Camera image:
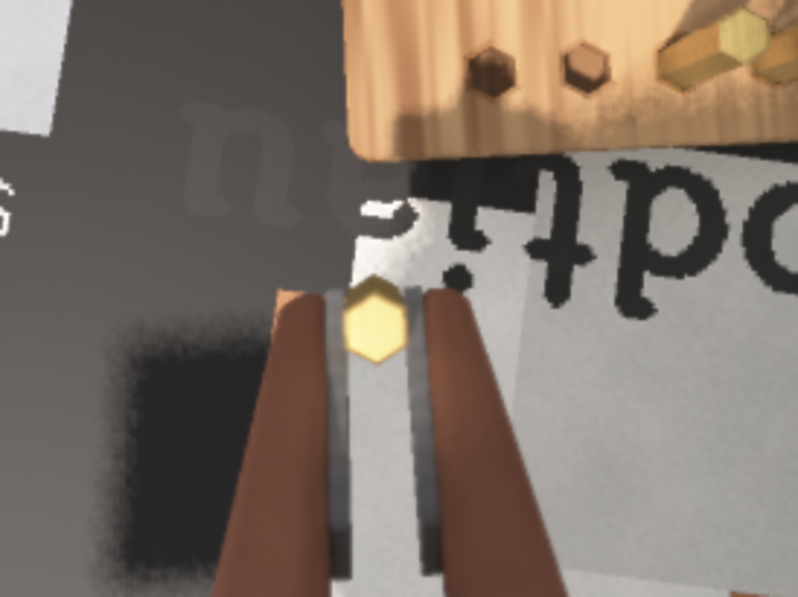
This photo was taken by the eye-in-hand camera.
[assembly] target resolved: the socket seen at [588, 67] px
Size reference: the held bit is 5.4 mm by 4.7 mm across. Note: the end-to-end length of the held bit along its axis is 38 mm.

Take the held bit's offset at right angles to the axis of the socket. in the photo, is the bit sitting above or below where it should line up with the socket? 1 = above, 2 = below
2
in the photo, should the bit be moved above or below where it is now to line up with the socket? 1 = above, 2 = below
1
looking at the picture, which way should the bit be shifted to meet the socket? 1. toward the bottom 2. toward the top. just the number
2
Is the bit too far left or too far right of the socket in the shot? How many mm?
Left, 23.6 mm
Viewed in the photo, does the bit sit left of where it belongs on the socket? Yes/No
Yes
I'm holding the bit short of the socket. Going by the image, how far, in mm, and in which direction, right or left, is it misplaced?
23.6 mm, left
